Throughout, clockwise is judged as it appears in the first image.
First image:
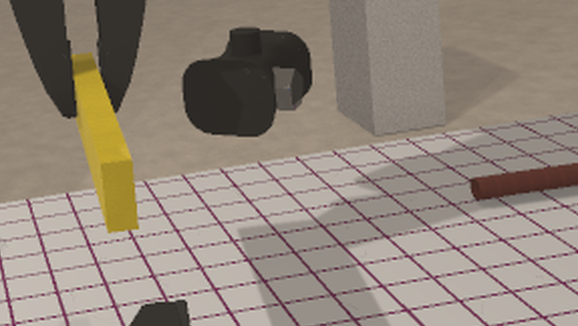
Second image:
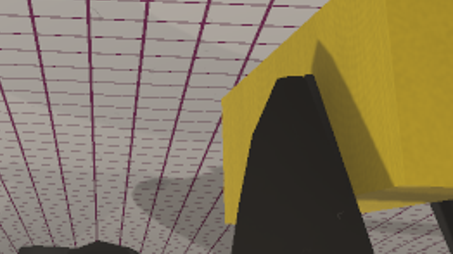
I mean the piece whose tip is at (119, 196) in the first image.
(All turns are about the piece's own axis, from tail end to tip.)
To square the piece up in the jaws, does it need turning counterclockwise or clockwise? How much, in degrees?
clockwise, 4 degrees
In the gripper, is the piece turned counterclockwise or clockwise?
counterclockwise
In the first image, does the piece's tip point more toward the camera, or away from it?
toward
